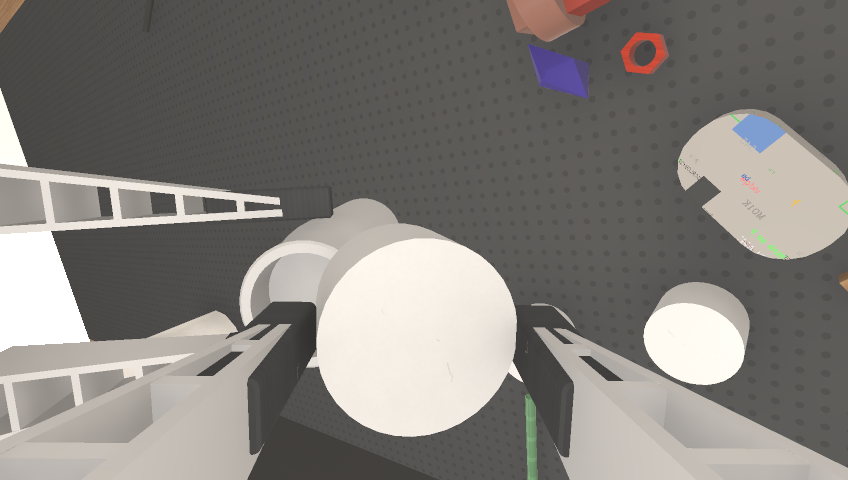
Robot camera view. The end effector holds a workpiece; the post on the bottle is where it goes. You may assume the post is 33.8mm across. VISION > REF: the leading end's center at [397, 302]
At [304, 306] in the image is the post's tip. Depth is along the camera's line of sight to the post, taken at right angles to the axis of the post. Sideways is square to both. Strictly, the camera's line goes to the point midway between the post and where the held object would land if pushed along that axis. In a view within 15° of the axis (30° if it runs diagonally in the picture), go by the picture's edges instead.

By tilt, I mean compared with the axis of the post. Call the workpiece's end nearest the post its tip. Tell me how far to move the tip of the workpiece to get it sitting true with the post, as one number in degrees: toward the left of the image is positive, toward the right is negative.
-10.8°
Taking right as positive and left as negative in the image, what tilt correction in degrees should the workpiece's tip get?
10.8°
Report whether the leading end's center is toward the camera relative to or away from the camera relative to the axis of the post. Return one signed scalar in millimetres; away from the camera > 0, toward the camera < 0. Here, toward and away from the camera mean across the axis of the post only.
-13.1
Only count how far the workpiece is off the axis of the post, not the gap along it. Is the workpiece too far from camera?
No
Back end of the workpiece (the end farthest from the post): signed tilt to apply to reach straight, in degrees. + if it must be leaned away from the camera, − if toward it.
7.1°
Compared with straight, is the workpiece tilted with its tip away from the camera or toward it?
It's tilted with its tip away from the camera.
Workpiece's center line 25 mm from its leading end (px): [419, 336]
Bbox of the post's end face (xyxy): [241, 243, 368, 365]
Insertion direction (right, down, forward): [0.00, -0.16, 0.99]
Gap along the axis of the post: 4.4 mm
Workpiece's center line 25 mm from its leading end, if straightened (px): [390, 340]
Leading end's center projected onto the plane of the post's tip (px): [398, 297]
